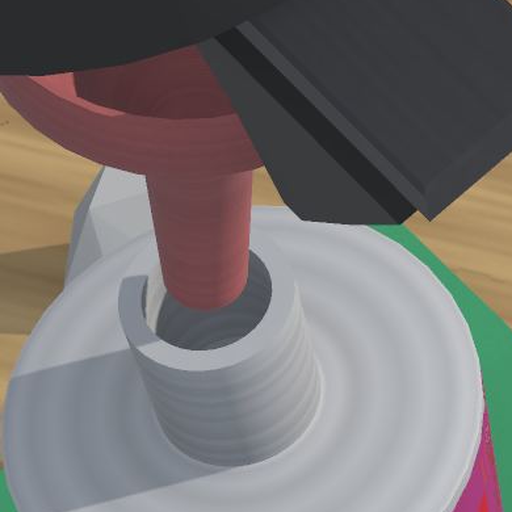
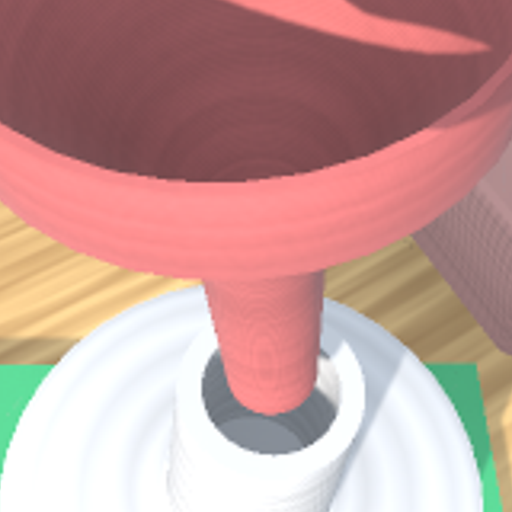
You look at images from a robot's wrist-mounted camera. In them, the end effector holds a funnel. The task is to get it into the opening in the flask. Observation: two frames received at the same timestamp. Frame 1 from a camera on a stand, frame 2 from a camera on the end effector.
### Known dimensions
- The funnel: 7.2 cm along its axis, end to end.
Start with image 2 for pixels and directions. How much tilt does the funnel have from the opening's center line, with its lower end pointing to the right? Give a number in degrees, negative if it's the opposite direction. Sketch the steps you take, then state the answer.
Lower end at [272, 370]
50 mm back along its center line: [250, 110]
If it were straight, that would be at [338, 80]
The difference has a component of 77.9 px to the left
At about 11.91 px/mm, that's 77.9 / 11.91 = 6.5 mm
Its tail end leans asin(6.5 / 50) = 7° that way, so its lower end points to the right
Final answer: 7
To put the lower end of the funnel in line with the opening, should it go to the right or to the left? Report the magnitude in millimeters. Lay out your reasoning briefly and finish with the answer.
Lower end at [272, 370], opening at [272, 388]
Gap along the axis ≈ 5.2 mm
Pushed straight in, it lands at [267, 391]
Its miss has a component of 3.6 px to the left
Scale that way ≈ 8.38 px/mm
Offset = 3.6 / 8.38 = 0.4 mm
Final answer: Right, 0.4 mm
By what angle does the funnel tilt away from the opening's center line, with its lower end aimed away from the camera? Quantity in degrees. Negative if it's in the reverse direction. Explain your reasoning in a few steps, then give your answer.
Lower end at [272, 370]
50 mm back along its center line: [250, 110]
If it were straight, that would be at [338, 80]
The difference has a component of 42.7 px nearer to the camera
At about 8.82 px/mm, that's 42.7 / 8.82 = 4.8 mm
Its tail end leans asin(4.8 / 50) = 6° that way, so its lower end points further from the camera
Final answer: 6
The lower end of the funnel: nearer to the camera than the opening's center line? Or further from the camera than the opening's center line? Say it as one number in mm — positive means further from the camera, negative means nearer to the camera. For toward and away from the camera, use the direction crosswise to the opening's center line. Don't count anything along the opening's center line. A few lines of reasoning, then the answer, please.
Image 2: lower end at [272, 370], opening at [272, 388]
Image 1: lower end at [205, 273], opening at [206, 294]
Let g be the gap along the axis, d the offset away from image 2's camera, and s the offset to the right in image 2
s ≈ -0.4 mm
In image 2 it looks 1.9 mm out along the axis: 0.48 g + 0.88 d = 1.9
In image 1 it looks 2.6 mm out along the axis: 0.56 g - 0.11 d + 0.82 s = 2.6
Solving: g = 5.1 mm, d = -0.6 mm
Final answer: -0.6
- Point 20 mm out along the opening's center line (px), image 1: [178, 206]
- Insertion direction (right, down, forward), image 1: [0.03, 0.54, 0.84]
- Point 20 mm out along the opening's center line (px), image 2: [292, 298]
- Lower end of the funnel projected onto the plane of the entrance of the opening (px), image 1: [212, 294]
